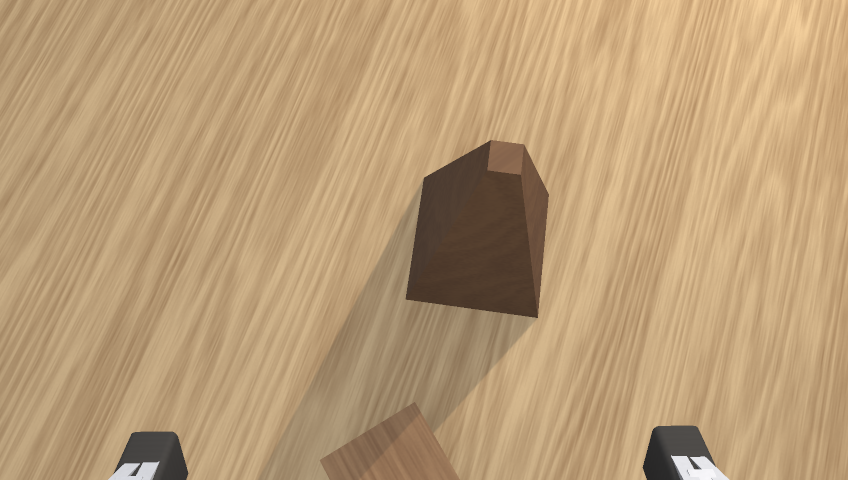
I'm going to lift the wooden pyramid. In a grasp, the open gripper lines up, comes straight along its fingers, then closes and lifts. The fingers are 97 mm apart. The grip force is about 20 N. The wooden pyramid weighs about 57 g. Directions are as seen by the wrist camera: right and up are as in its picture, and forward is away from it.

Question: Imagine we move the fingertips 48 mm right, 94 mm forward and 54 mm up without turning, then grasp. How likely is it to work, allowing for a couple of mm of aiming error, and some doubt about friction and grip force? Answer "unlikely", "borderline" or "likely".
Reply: likely
